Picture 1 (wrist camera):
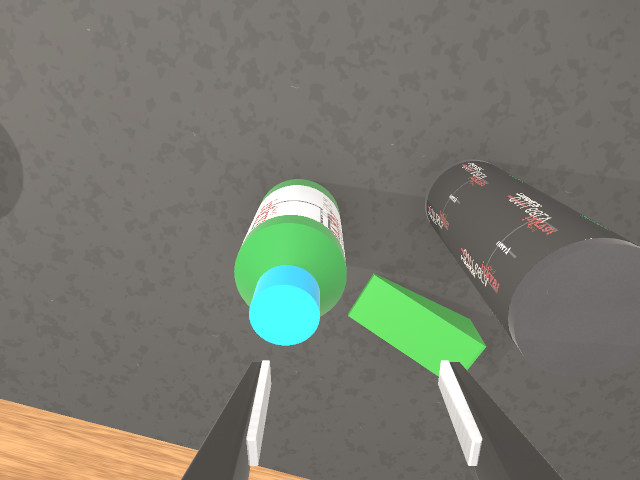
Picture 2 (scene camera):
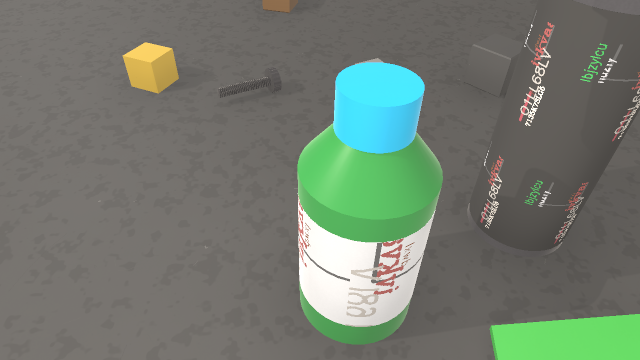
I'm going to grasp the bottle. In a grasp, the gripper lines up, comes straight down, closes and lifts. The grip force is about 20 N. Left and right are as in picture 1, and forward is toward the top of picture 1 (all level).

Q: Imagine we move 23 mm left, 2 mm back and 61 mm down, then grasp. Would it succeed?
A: Yes.
